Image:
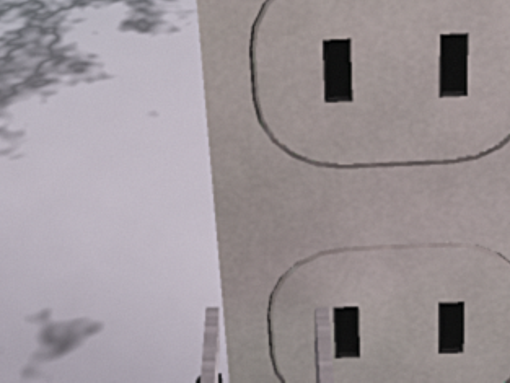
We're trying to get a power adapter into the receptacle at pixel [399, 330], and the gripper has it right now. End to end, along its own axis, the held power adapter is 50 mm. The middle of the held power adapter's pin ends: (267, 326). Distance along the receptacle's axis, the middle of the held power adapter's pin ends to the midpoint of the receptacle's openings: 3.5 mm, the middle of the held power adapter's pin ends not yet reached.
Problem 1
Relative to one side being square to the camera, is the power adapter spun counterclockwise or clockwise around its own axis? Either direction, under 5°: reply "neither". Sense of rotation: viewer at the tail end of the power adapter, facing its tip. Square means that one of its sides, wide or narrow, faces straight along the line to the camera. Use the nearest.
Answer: neither

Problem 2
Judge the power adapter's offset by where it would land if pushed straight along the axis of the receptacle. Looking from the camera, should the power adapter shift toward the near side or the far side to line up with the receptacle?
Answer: Far side

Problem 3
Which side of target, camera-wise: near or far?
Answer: Near.

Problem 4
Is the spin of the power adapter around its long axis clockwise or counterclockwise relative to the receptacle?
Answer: clockwise

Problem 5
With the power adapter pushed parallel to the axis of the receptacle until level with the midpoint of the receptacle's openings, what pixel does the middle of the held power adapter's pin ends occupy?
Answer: (267, 304)
